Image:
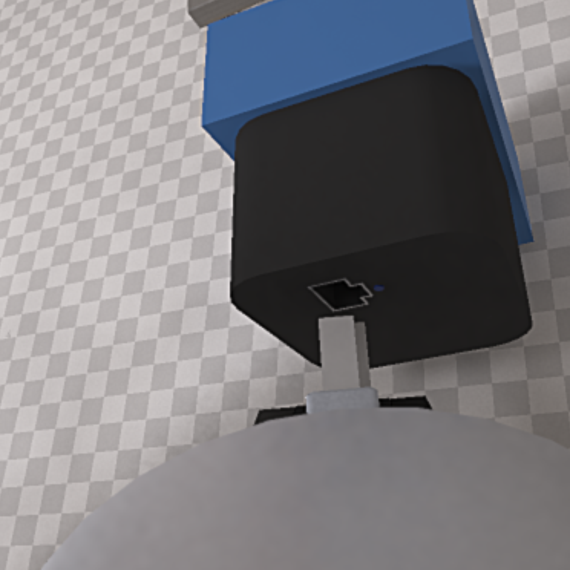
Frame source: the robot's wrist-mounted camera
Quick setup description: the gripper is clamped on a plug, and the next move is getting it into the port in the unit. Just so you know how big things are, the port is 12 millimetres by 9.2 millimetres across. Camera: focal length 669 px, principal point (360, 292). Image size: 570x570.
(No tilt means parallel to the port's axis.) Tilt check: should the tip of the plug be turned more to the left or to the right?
right
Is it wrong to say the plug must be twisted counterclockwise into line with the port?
No
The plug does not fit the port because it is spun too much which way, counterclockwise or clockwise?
clockwise
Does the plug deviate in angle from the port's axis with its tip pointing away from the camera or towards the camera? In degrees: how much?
1° away
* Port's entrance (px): (339, 295)
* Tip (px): (336, 328)
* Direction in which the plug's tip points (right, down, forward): [-0.09, -0.88, 0.46]
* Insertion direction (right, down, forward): [-0.05, -0.90, 0.44]
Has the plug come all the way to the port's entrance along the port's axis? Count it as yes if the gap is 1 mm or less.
No
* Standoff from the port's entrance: 7 mm
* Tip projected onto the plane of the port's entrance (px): (335, 296)
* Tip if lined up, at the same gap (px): (340, 328)
